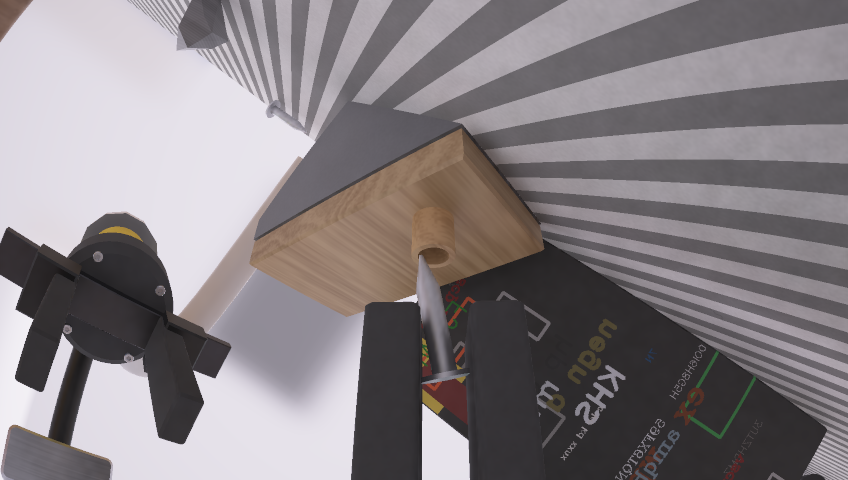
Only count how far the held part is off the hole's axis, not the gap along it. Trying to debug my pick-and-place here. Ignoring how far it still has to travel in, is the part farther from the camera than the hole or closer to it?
Closer
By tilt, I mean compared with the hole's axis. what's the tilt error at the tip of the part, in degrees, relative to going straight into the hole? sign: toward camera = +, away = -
+13°
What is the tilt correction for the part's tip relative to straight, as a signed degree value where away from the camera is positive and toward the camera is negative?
+13°
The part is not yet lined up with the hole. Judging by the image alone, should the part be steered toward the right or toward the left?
Toward the right
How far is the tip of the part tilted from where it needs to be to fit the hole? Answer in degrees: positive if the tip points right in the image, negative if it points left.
-11°
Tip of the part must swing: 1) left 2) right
2
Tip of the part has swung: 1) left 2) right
1
